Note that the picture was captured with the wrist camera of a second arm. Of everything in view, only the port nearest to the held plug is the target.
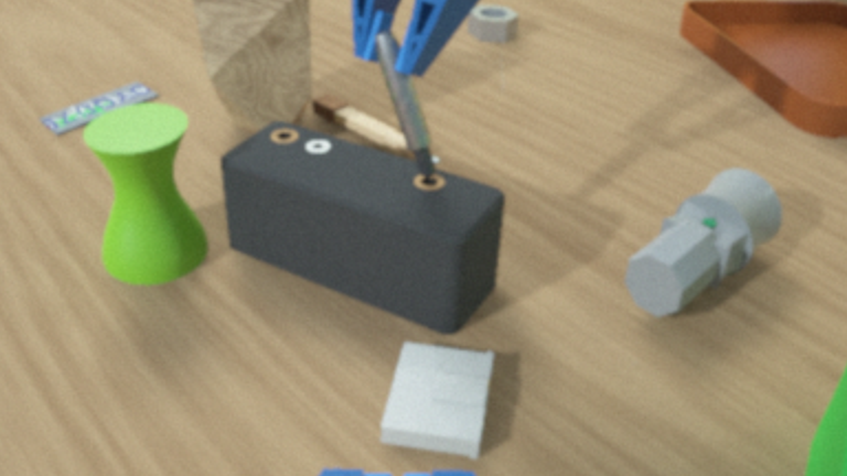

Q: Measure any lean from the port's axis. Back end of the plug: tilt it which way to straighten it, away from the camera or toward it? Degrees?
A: Toward the camera, 10°
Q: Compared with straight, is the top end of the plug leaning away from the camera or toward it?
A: Away
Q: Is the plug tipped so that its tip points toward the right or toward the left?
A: Its tip points toward the right.
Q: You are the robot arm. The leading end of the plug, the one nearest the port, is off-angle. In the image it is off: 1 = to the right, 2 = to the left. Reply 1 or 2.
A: 1
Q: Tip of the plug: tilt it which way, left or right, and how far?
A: 19° to the left
